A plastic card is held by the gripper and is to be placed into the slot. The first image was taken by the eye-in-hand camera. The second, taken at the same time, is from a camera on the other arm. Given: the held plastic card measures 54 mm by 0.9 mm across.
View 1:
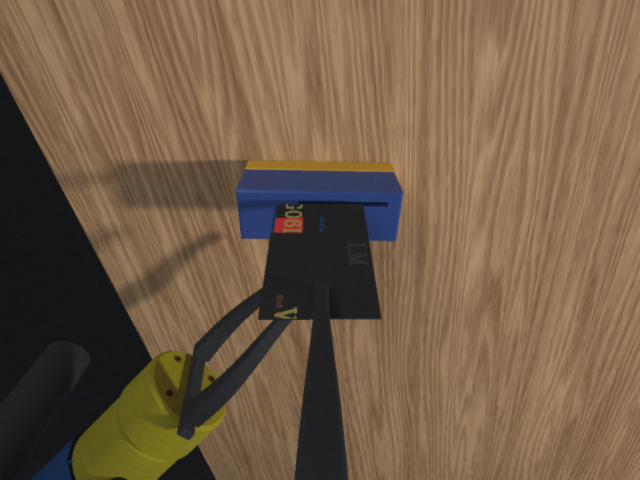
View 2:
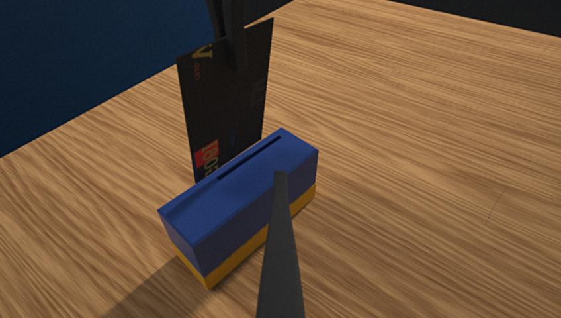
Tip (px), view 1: [319, 204]
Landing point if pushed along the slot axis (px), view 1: [319, 200]
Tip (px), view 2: [230, 160]
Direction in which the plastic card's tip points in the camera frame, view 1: [-0.01, -0.65, 0.76]
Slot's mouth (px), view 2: [251, 156]
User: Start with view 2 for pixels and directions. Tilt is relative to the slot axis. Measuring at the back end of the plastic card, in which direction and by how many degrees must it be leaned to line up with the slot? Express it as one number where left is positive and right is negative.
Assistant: +5.9°
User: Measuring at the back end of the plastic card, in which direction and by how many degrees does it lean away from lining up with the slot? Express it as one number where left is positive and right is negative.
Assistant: -5.9°
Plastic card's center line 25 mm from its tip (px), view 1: [319, 230]
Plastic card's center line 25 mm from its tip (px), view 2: [230, 132]
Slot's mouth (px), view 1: [343, 203]
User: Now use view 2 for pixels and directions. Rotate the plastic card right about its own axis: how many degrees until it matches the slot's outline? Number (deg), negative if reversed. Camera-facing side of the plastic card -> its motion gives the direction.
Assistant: -1.1
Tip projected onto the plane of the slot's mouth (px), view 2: [231, 166]
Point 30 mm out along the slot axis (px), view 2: [247, 120]
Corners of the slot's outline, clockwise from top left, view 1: [298, 200], [388, 202], [387, 206], [298, 205]
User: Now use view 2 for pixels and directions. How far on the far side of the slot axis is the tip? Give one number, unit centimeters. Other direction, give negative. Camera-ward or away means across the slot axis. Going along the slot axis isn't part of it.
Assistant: -0.71
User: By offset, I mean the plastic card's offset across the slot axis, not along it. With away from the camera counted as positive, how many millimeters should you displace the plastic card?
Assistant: 7.1 mm
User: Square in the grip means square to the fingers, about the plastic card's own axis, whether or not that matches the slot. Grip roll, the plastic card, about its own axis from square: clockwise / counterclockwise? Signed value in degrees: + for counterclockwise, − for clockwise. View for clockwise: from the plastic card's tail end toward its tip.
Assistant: 0.0
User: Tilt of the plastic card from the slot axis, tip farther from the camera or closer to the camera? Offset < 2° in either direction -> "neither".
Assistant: Farther
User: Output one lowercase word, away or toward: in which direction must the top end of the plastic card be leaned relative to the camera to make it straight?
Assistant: away
